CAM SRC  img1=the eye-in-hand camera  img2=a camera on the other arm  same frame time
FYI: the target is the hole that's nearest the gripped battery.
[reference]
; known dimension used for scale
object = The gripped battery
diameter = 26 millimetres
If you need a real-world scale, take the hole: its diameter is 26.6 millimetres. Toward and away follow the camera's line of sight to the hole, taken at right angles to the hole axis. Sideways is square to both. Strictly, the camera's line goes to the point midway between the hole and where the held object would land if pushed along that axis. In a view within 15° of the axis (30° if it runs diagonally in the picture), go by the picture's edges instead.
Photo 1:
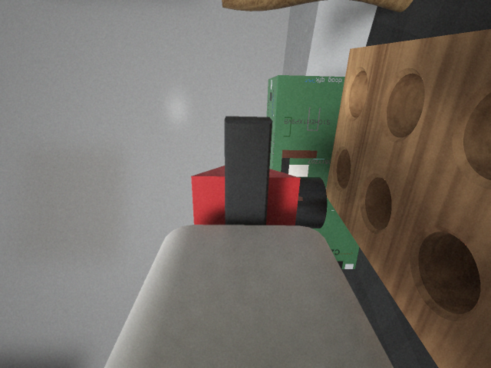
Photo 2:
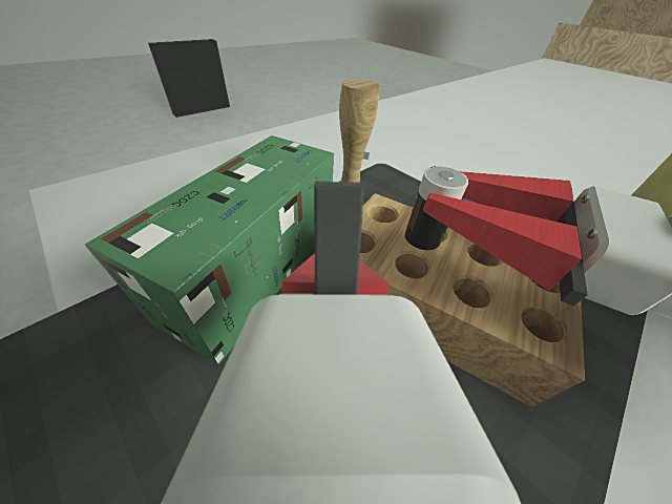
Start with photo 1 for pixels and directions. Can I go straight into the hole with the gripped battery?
Yes. It's lined up and straight, so guide it straight in.
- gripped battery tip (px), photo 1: [318, 202]
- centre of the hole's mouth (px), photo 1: [374, 203]
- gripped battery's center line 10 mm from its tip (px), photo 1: [299, 202]
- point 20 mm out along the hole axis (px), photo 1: [335, 202]
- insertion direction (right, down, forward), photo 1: [1.00, 0.01, 0.03]
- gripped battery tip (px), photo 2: [422, 237]
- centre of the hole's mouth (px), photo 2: [412, 263]
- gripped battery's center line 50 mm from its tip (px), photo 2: [446, 176]
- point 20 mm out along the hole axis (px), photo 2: [419, 246]
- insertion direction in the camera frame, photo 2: [-0.06, 0.70, 0.71]
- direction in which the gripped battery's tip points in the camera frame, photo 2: [-0.06, 0.70, 0.71]
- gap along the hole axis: 28.4 mm
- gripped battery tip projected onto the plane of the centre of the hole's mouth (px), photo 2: [412, 263]
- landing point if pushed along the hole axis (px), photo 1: [374, 203]
